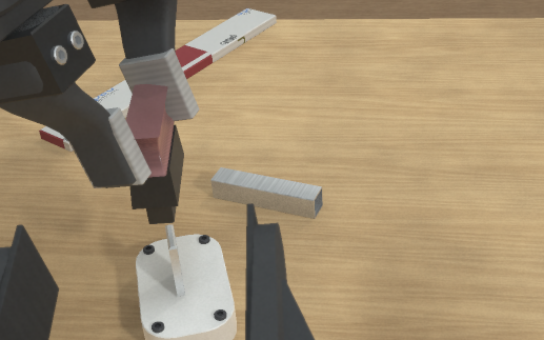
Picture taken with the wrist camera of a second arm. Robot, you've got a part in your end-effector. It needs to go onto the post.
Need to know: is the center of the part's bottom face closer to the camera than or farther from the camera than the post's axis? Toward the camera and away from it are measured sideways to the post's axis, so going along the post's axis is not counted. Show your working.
Lower end at (164, 206), post at (170, 235)
Gap along the axis ≈ 10.8 mm
Pushed straight on, it lands at (168, 231)
Its miss has a component of 4.3 px farther from the camera
Scale that way ≈ 1.83 px/mm
Offset = 4.3 / 1.83 = 2.3 mm
So: Farther
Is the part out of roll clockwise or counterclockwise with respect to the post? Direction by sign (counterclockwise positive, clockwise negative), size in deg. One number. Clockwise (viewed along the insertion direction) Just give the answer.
-10
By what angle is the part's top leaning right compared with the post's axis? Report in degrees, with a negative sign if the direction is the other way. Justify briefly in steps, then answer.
Lower end at (164, 206)
30 mm back along its center line: (149, 130)
If it were straight, that would be at (149, 130)
The difference has a component of 0.0 px left
At about 3.24 px/mm, that's 0.0 / 3.24 = 0.0 mm
Its top leans asin(0.0 / 30) = 0° that way
So: 0
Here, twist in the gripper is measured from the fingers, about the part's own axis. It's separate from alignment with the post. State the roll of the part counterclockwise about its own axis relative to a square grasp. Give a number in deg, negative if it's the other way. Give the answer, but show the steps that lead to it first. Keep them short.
Across its lower end, its midline runs from (151, 207) to (176, 205)
Square in the fingers, that would run from (153, 204) to (175, 208)
So it's rolled about 21° counterclockwise
So: 21
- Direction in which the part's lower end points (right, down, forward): [0.08, 0.81, 0.58]
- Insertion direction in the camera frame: [0.08, 0.81, 0.58]
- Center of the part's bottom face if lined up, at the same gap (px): (165, 210)
